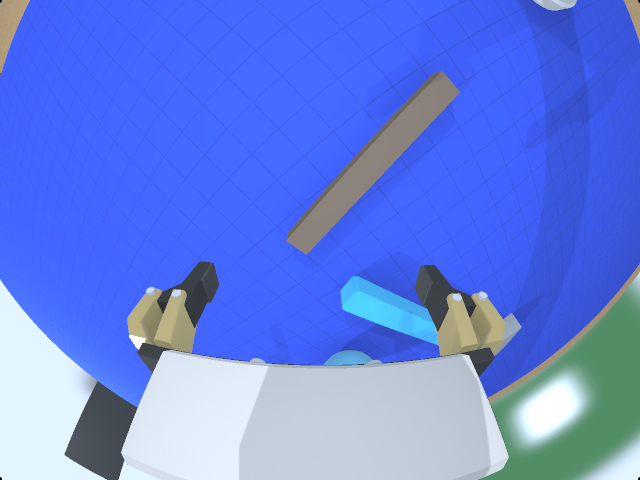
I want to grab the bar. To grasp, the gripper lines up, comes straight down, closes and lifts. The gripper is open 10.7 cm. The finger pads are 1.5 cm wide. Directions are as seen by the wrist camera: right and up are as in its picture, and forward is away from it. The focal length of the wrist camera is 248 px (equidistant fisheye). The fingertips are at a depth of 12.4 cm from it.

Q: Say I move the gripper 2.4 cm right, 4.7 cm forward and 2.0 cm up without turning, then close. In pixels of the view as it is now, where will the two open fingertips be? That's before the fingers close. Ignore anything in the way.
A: (275, 237) and (422, 239)

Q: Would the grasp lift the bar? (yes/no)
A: yes

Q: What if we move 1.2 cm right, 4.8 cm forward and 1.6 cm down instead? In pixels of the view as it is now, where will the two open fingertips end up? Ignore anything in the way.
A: (259, 287) and (406, 288)

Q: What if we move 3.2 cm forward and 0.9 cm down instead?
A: (236, 280) and (398, 282)
